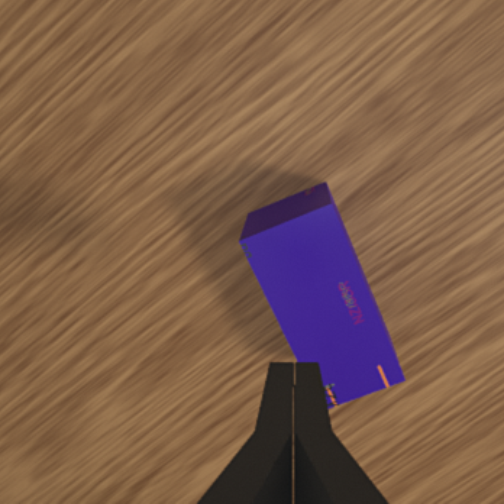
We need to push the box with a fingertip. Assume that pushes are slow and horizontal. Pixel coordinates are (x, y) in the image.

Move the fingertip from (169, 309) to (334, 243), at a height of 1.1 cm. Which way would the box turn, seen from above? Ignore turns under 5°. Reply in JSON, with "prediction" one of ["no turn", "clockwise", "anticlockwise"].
{"prediction": "clockwise"}
